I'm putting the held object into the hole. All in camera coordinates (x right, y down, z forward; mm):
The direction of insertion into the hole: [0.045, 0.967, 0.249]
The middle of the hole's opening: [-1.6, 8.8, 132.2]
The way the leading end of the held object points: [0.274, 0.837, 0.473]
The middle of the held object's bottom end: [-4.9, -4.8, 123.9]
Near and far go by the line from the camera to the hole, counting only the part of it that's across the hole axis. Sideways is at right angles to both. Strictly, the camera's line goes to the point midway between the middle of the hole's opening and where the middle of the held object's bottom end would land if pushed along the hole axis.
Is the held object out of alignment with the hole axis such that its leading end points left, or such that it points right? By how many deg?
right, 14°
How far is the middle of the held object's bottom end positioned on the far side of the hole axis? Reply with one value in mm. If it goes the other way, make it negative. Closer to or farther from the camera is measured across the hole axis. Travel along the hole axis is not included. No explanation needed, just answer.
-4.5
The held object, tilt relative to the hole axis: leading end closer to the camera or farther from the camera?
farther
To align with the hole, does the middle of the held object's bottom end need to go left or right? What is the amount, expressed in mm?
right, 2.8 mm
